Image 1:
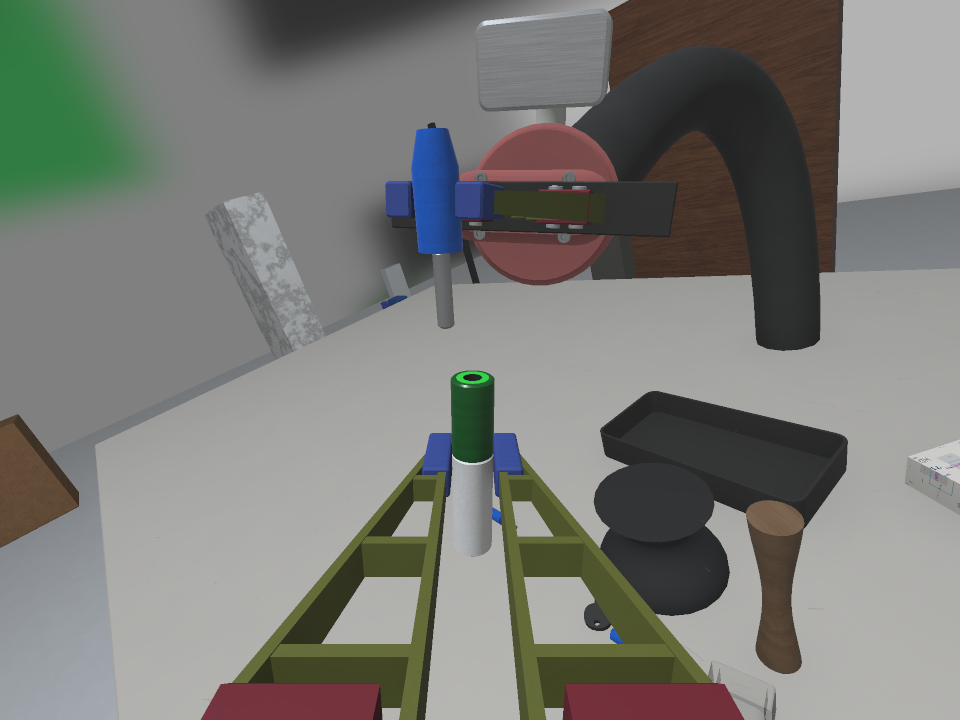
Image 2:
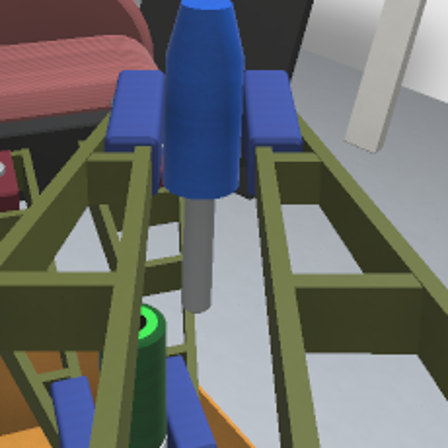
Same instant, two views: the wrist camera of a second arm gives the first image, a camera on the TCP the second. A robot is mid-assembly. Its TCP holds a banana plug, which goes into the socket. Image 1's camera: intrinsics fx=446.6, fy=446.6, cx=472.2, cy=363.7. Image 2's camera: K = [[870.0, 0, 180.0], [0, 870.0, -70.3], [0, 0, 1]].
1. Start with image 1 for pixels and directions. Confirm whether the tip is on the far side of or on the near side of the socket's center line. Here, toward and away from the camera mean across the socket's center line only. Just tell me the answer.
Far side

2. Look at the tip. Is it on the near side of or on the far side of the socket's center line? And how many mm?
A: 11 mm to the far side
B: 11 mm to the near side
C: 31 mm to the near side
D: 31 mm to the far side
A

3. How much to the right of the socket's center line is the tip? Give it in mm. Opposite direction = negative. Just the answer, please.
-6

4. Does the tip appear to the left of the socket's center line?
Yes

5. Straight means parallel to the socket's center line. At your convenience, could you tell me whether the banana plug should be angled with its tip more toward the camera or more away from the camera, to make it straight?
Toward

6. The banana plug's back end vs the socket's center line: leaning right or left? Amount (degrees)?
Left, 2.6 degrees

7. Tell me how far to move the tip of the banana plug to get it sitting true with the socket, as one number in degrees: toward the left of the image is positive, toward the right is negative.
2.6°

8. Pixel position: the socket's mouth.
(472, 377)

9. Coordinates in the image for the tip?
(446, 327)

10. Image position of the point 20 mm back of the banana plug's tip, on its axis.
(440, 241)

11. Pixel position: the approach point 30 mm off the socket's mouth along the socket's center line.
(472, 238)

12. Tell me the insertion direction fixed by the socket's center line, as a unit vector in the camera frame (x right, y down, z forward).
[0.00, 0.94, 0.35]

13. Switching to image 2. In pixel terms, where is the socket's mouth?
(132, 322)

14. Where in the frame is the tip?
(196, 307)

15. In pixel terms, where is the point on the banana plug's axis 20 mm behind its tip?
(201, 167)

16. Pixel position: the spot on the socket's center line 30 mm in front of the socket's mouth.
(129, 133)

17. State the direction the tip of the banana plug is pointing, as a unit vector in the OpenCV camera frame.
[-0.03, 0.98, 0.18]

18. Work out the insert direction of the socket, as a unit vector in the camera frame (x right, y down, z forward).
[0.00, 0.97, 0.24]

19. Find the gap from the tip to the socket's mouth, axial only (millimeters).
9 mm

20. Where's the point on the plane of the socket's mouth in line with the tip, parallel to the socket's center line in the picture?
(195, 363)

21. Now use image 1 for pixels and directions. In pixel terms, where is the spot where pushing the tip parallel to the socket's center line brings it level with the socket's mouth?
(446, 361)

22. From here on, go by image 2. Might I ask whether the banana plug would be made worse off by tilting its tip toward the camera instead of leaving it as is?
Yes

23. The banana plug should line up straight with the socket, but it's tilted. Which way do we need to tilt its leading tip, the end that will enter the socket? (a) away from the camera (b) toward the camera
a
